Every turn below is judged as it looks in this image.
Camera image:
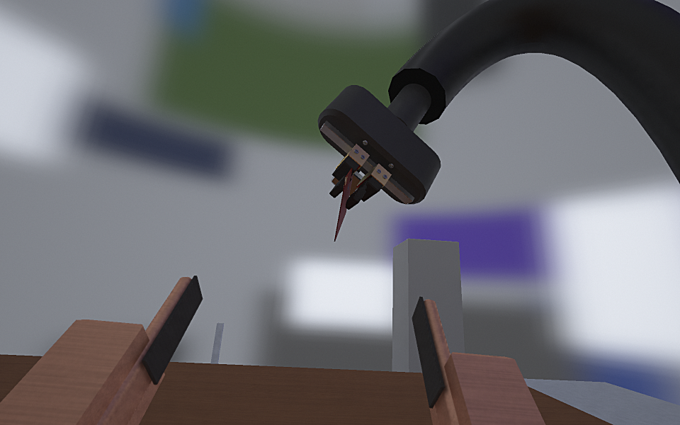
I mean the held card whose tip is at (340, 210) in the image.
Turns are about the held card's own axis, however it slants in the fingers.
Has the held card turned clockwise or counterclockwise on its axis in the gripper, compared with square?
Counterclockwise
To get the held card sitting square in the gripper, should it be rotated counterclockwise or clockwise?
Clockwise
